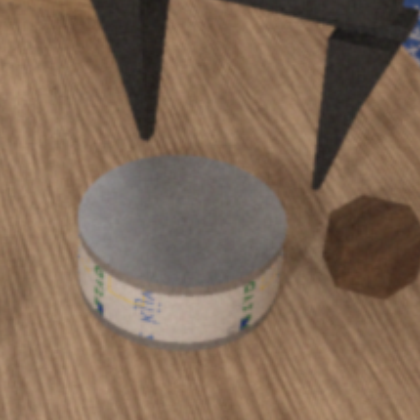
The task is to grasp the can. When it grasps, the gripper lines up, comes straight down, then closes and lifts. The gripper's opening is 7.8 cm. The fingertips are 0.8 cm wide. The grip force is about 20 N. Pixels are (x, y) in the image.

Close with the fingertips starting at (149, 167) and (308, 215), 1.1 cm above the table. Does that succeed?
No
